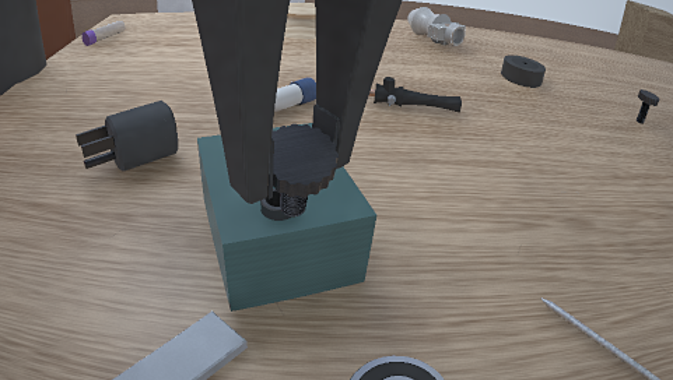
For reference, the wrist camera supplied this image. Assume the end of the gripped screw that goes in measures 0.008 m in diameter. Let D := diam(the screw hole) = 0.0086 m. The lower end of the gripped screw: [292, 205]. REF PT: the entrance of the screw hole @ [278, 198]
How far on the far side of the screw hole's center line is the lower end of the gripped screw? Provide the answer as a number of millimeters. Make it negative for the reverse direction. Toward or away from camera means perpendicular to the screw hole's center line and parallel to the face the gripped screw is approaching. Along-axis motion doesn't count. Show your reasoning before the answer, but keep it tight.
Tip at [292, 205], screw hole at [278, 198]
Gap along the axis ≈ 5.9 mm
Pushed straight in, it lands at [292, 221]
Its miss has a component of 22.5 px closer to the camera
Scale that way ≈ 2.06 px/mm
Offset = 22.5 / 2.06 = 10.9 mm
Final answer: -10.9

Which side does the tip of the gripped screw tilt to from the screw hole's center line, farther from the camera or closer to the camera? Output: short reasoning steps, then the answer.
If it were straight, the gripped screw would be seen about 51° from end-on
It's seen about 31° from end-on
Its top leans 51 - 31 = 20° closer to the camera, so its tip points farther from the camera
Final answer: farther

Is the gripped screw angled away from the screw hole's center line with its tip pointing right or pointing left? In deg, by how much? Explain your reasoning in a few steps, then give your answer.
Tip at [292, 205]
20 mm back along its center line: [298, 165]
If it were straight, that would be at [294, 147]
The difference has a component of 3.6 px right
At about 3.84 px/mm, that's 3.6 / 3.84 = 0.9 mm
Its top leans asin(0.9 / 20) = 3° that way, so its tip points left
Final answer: 3° left

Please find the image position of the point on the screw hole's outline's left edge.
[265, 198]

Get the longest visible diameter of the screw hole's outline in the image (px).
27

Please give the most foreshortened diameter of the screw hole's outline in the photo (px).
17

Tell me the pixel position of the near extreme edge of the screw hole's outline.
[278, 207]

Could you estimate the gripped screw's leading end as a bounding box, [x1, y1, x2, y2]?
[279, 194, 305, 217]

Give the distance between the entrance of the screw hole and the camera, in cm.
14.2 cm

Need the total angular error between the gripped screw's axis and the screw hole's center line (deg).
20

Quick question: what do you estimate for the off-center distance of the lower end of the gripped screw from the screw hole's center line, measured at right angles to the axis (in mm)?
11.8
